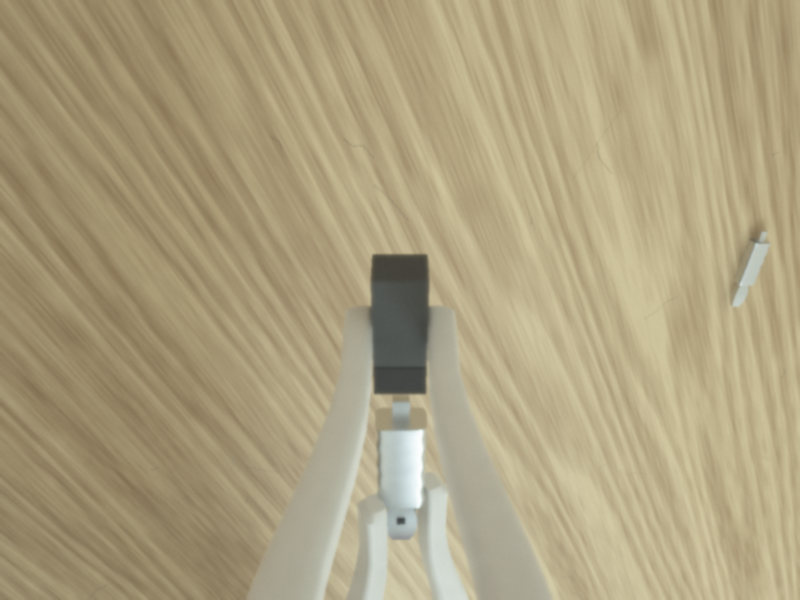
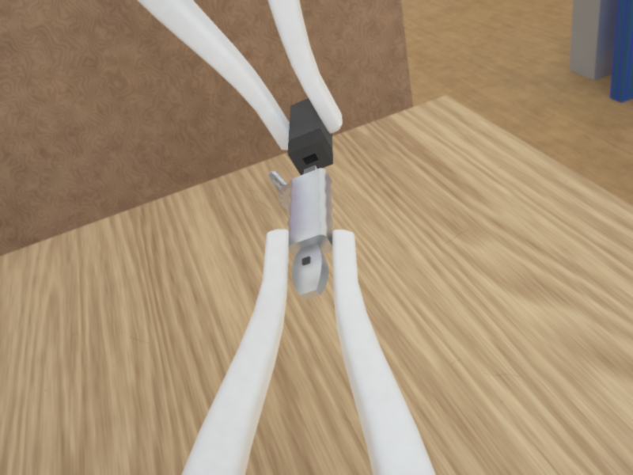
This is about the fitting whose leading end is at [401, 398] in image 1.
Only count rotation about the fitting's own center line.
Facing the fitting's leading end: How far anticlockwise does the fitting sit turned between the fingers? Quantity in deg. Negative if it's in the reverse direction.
-26

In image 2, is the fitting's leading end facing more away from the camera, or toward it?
away

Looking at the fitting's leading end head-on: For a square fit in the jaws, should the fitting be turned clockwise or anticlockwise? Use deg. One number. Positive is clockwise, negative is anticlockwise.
-26
